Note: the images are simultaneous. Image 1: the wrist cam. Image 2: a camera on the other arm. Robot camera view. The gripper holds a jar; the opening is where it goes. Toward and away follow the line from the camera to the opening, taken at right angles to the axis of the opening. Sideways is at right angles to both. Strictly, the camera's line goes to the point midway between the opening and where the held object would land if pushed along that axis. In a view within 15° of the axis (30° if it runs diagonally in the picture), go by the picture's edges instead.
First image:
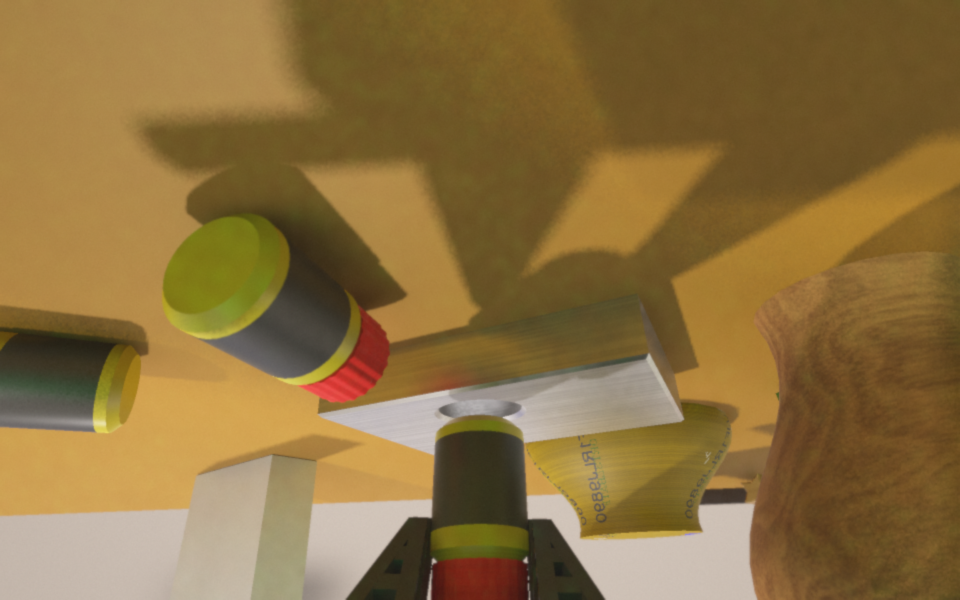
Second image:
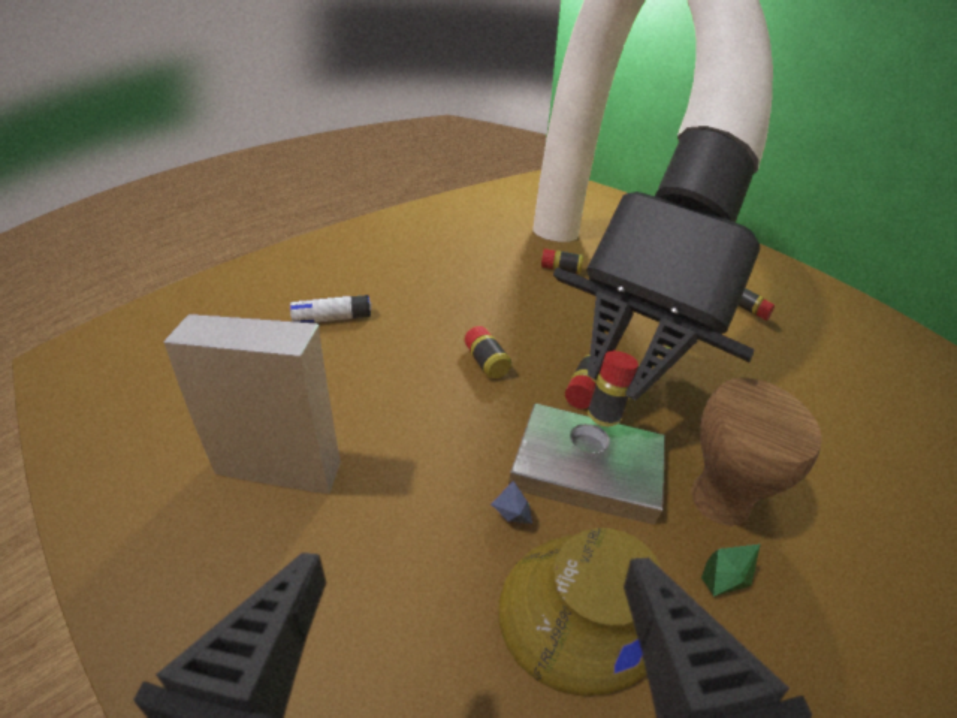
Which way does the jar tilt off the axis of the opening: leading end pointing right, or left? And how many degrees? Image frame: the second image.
0.8° left
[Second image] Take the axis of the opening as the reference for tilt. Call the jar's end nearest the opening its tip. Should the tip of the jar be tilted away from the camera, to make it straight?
Yes
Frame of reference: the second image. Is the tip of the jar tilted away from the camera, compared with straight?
No
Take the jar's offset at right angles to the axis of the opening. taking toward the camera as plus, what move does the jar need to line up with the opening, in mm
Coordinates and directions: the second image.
+12 mm
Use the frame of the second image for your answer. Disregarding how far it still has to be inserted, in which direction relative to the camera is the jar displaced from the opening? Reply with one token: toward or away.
away
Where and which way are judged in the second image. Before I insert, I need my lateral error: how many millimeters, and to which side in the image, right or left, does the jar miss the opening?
4 mm, right
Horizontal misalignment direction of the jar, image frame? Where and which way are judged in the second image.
right
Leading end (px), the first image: [479, 427]
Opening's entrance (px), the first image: [480, 413]
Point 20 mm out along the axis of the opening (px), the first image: [482, 493]
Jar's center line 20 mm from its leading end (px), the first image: [479, 518]
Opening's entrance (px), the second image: [589, 437]
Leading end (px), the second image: [603, 418]
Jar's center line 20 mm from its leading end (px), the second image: [612, 390]
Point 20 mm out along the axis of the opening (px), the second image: [597, 413]
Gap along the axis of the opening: 7 mm
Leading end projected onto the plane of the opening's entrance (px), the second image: [600, 426]
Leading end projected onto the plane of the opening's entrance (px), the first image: [478, 398]
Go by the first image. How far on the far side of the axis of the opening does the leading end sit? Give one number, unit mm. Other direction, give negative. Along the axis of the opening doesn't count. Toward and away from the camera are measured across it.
-13
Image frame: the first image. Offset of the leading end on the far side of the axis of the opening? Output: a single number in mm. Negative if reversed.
-13
